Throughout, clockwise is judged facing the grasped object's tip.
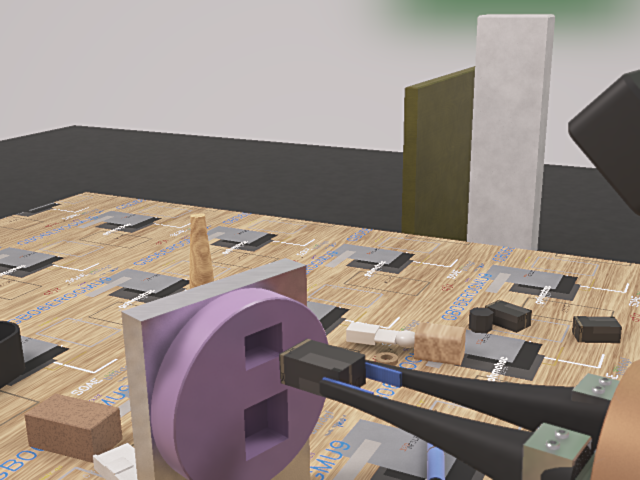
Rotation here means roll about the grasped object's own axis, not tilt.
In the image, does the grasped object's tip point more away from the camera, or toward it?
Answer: away
